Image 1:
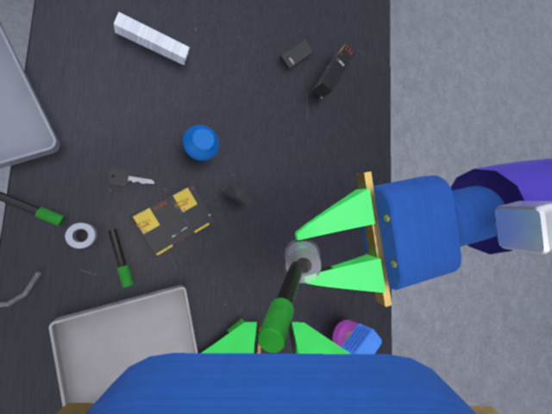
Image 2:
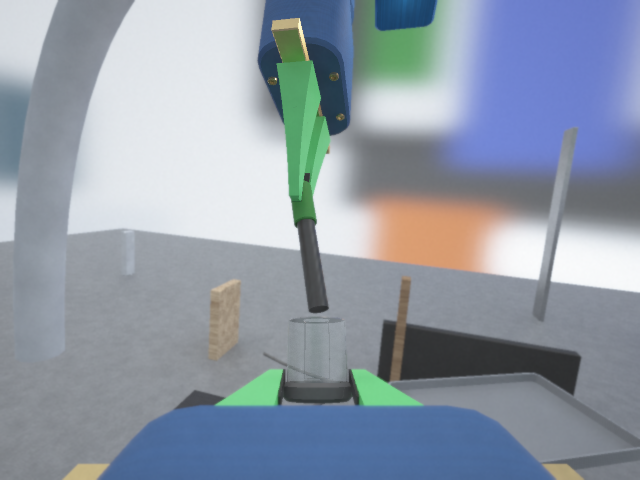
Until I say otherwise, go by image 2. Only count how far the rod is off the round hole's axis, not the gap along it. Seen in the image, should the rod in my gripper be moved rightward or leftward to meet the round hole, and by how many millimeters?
Leftward, 0.8 mm
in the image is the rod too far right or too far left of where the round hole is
too far right
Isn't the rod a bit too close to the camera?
No
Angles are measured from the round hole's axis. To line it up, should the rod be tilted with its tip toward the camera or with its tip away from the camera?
Tilt it 11° with its tip away from the camera.
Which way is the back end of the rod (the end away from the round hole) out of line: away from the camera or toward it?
Away from the camera
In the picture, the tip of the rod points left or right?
right
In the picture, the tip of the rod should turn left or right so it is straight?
left
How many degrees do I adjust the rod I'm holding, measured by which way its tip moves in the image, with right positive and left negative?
-8°
